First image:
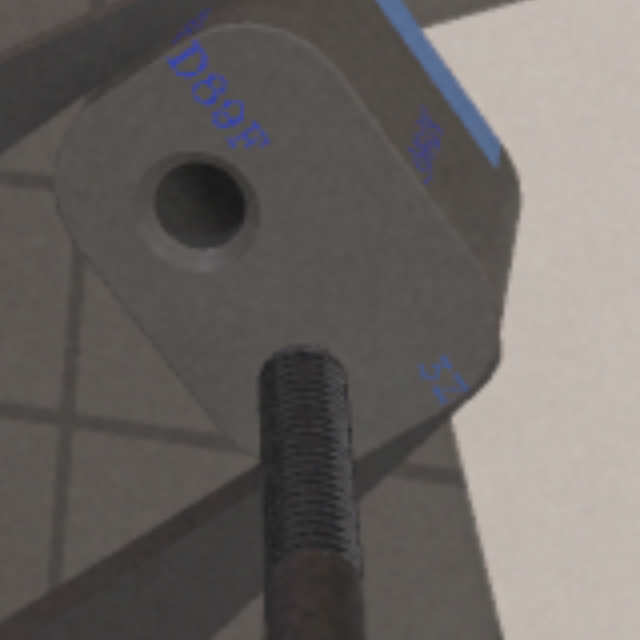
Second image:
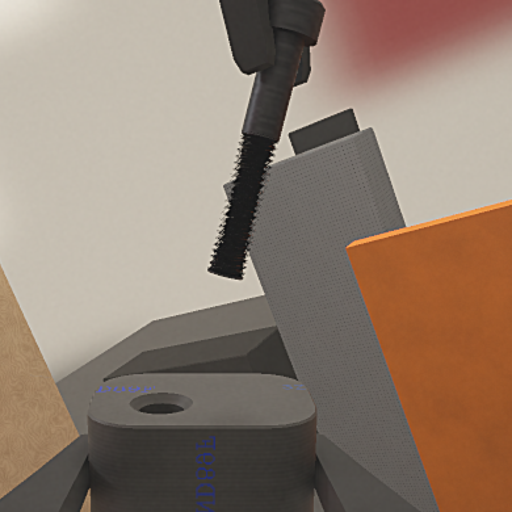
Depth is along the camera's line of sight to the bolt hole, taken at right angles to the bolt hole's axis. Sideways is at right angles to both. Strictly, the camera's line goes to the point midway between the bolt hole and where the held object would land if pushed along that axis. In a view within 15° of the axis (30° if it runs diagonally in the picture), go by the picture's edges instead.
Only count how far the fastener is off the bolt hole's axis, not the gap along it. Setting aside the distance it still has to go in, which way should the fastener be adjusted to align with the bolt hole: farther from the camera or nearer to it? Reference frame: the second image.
Nearer
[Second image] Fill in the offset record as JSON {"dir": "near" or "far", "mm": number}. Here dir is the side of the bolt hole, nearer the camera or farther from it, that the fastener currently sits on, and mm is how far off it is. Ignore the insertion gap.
{"dir": "far", "mm": 6.1}
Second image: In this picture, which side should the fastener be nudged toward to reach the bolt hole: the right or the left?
It should be nudged toward the left.
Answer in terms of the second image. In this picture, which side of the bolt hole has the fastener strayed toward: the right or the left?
It has strayed toward the right.
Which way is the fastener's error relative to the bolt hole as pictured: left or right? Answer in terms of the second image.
Right
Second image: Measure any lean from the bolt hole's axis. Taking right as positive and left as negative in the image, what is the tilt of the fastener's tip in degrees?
-14°
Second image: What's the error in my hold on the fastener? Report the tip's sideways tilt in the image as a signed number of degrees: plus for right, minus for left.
-14°
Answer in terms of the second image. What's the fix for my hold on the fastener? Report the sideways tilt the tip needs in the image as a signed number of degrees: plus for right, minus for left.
14°
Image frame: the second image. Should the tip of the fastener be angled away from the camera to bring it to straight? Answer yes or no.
yes
